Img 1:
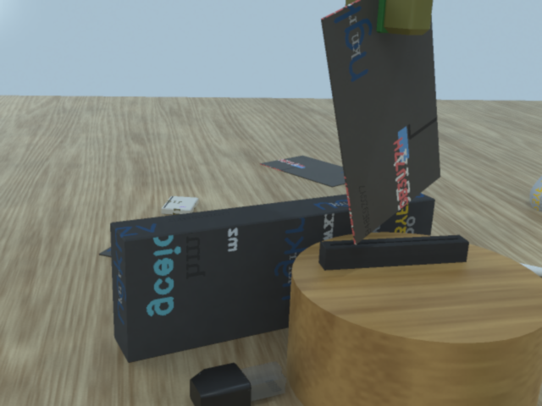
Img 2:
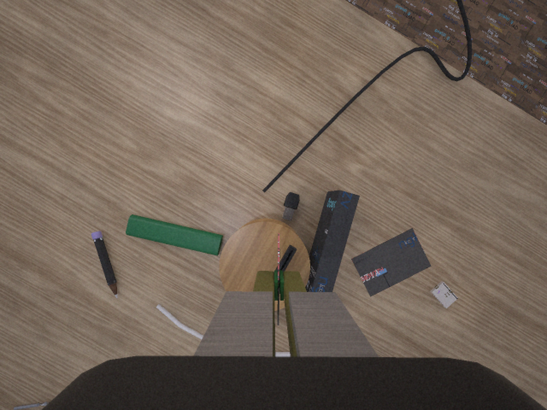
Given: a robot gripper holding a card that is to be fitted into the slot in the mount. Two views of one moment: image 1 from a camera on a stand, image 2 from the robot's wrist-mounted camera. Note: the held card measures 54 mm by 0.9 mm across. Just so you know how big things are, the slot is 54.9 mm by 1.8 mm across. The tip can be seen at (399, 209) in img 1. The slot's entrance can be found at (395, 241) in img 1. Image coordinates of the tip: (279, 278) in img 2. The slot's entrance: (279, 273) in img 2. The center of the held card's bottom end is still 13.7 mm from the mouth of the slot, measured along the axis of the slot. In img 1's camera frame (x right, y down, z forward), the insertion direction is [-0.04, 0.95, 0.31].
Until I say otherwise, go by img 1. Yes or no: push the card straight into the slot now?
No. Tilt the card's tail end 9.6° right and 17.4° farther from the camera, pivoting on its tip. Twist it 29.1° clockwise, as seen from its tail end. Then slide it straight in.
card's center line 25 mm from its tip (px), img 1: (394, 153)
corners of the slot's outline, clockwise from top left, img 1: (331, 243), (455, 237), (457, 238), (332, 245)
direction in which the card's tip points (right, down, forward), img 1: [0.19, 0.83, 0.53]
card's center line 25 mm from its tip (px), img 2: (279, 277)
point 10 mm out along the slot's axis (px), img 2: (279, 276)
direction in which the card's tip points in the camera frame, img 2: [0.03, 0.31, 0.95]
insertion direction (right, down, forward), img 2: [0.00, -0.03, 1.00]
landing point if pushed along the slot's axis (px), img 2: (278, 273)
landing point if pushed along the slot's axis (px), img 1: (396, 241)
